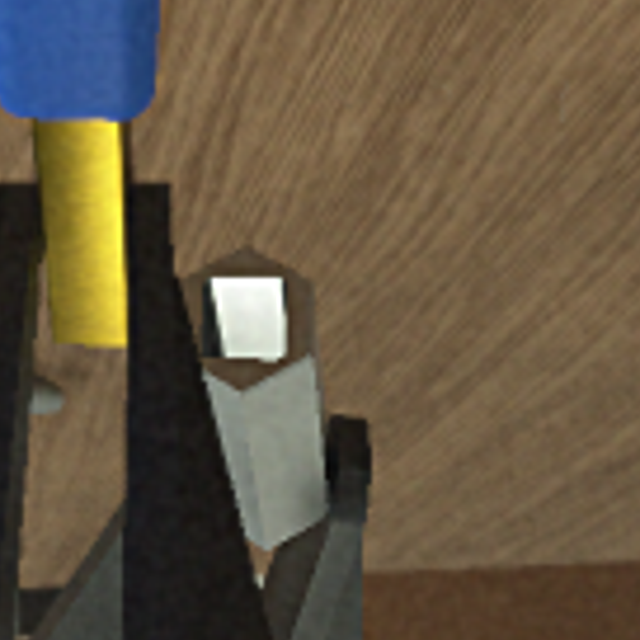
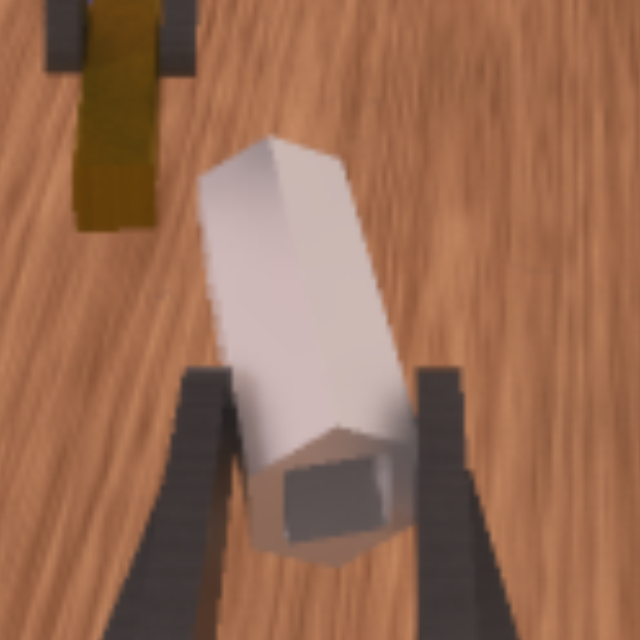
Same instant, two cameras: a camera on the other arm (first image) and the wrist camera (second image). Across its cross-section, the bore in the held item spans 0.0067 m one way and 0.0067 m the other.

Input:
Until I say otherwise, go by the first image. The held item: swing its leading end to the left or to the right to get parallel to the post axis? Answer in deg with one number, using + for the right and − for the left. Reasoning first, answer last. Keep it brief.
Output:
Leading end at x=243, y=317
20 mm back along its center line: x=261, y=429
If it were straight, that would be at x=236, y=429
The difference has a component of 24.6 px to the right
At about 11.35 px/mm, that's 24.6 / 11.35 = 2.2 mm
Its rear end leans asin(2.2 / 20) = 6° that way, so its leading end points to the left
Final answer: 6
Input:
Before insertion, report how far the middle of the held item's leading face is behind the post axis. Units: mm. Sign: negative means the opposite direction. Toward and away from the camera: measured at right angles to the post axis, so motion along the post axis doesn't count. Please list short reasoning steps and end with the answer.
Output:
The first image: leading end at x=243, y=317, post at x=94, y=306
The second image: leading end at x=270, y=199, post at x=114, y=198
Let g be the gap along the axis, d the offset away from the first image's camera, and s the offset to the right in the first image
s ≈ 11.9 mm
In the first image it looks 1.8 mm out along the axis: 0.47 g - 0.88 d + 0.08 s = 1.8
In the second image it looks -0.4 mm out along the axis: 0.63 g + 0.77 d - 0.04 s = -0.4
Solving: g = 0.8 mm, d = -0.5 mm
Final answer: -0.5
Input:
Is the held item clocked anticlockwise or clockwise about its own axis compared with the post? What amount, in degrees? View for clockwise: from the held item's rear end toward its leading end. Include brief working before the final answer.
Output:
Across its leading end, its midline runs from x=174, y=316 to x=313, y=318
Matched to the post, that would run from x=174, y=318 to x=313, y=315
So it's rolled about 2° anticlockwise
Final answer: 2 degrees anticlockwise
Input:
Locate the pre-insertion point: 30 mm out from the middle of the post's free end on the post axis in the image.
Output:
x=103, y=469
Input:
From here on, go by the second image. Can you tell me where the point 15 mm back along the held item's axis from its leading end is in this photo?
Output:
x=300, y=335
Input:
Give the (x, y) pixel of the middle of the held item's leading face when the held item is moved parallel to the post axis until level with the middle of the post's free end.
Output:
x=270, y=193
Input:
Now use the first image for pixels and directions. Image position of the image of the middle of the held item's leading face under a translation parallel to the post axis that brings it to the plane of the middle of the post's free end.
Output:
x=243, y=312
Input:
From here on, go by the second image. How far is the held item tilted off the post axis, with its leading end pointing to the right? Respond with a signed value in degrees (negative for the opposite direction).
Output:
-6
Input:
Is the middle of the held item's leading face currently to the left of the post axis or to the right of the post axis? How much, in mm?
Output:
12.0 mm right
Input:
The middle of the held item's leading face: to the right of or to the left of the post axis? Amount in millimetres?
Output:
12.0 mm right
